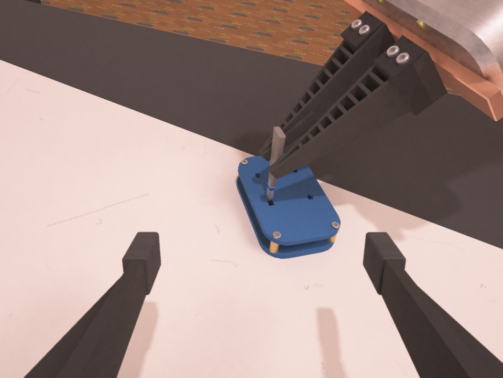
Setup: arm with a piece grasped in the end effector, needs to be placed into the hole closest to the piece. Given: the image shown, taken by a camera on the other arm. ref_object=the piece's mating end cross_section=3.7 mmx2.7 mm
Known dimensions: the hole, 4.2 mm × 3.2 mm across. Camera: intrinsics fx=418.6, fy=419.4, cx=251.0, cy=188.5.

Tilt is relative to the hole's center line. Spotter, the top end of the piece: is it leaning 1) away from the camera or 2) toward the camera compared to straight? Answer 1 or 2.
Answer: 1

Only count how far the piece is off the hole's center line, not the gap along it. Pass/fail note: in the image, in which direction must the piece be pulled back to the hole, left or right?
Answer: Right

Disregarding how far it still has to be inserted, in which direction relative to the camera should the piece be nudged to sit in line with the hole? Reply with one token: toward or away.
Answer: toward

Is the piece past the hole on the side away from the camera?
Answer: Yes

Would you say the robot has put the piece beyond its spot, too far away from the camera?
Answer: Yes
